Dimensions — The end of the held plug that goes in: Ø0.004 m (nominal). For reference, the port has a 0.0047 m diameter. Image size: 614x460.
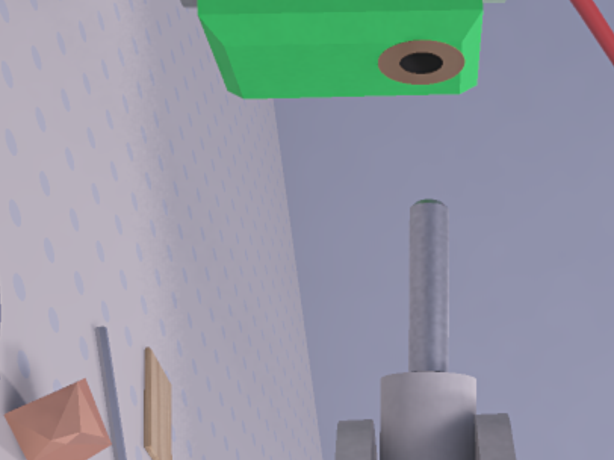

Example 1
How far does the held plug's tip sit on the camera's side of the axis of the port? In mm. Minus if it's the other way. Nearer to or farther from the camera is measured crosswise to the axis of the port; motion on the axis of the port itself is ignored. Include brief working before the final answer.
Tip at (429, 203), port at (421, 63)
Gap along the axis ≈ 16.8 mm
Pushed straight in, it lands at (421, 49)
Its miss has a component of 14.0 px toward the camera
Scale that way ≈ 4.92 px/mm
Offset = 14.0 / 4.92 = 2.8 mm
Answer: 2.8
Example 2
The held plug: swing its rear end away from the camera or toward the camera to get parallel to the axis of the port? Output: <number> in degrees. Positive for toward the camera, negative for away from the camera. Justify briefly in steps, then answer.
If it were straight, the held plug would be seen about 68° from end-on
It's seen about 72° from end-on
Its rear end leans 72 - 68 = 4° away from the camera, so its tip points toward the camera
Answer: 4
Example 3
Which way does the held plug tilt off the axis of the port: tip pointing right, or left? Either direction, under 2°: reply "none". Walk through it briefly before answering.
Tip at (429, 203)
20 mm back along its center line: (428, 399)
If it were straight, that would be at (439, 397)
The difference has a component of 10.8 px left
At about 10.14 px/mm, that's 10.8 / 10.14 = 1.1 mm
Its rear end leans asin(1.1 / 20) = 3° that way, so its tip points right
Answer: Right
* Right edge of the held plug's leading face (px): (443, 203)
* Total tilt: 4°
